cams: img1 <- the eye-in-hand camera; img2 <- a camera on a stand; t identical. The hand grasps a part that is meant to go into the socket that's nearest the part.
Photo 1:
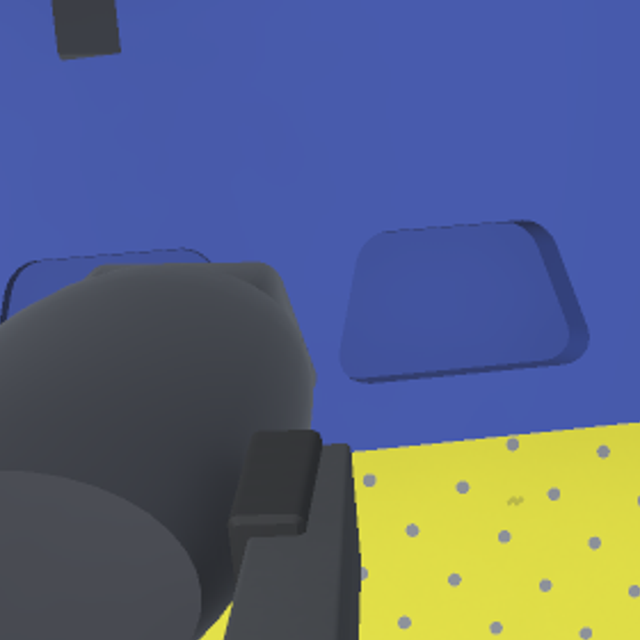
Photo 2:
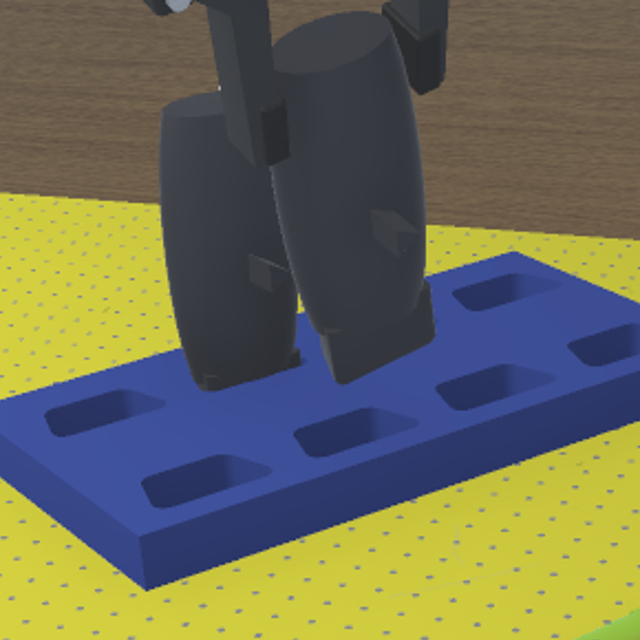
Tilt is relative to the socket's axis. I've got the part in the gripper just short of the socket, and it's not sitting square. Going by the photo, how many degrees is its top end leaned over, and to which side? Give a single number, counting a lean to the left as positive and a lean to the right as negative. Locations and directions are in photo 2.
4°

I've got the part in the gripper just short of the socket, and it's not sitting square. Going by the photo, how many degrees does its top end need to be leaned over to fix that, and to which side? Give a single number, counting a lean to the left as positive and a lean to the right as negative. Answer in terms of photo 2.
-4°

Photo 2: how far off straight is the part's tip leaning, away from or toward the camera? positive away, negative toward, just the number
+16°

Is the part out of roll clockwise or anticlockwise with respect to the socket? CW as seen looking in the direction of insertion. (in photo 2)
Clockwise

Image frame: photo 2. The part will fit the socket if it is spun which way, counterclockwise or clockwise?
counterclockwise

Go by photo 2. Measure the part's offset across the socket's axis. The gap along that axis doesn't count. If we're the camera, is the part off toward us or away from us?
away from us

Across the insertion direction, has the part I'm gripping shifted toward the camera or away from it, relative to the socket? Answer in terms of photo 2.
It has shifted away from the camera.

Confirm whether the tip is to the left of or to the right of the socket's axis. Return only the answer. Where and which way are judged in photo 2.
Right
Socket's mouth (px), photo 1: [118, 331]
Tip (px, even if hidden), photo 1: [189, 326]
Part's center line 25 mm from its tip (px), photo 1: [145, 391]
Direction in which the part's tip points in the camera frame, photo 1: [-0.01, -0.36, 0.93]
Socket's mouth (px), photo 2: [350, 429]
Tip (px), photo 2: [373, 349]
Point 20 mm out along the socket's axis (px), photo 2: [344, 347]
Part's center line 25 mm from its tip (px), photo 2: [360, 257]
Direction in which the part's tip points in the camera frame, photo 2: [0.11, 0.63, 0.76]
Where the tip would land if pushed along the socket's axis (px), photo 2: [377, 420]
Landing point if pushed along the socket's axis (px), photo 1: [186, 322]

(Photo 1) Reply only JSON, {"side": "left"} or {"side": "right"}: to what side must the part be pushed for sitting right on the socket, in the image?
{"side": "left"}

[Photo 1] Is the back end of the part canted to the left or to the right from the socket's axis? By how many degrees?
Left, 11°

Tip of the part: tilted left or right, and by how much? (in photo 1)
Right by 11°
